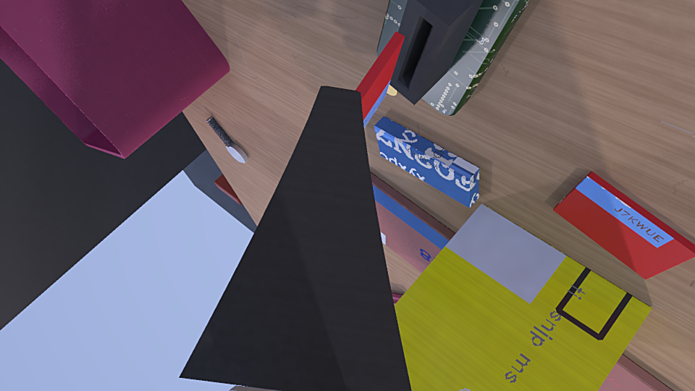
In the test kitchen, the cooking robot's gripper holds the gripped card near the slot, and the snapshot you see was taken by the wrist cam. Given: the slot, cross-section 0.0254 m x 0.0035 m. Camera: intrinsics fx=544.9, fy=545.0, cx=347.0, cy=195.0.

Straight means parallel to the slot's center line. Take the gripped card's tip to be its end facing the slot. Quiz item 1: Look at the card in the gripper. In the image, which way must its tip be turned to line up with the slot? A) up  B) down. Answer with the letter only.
B
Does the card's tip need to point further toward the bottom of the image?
Yes
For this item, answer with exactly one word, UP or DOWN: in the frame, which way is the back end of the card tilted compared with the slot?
DOWN
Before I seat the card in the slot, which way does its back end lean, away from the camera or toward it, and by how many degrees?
Toward the camera, by 3 degrees.
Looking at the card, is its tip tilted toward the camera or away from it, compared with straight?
away
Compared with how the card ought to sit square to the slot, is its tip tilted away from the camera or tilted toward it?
Away from the camera
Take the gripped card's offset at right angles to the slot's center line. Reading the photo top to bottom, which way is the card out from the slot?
Toward the top
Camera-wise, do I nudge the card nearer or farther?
farther
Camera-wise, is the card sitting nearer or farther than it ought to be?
nearer
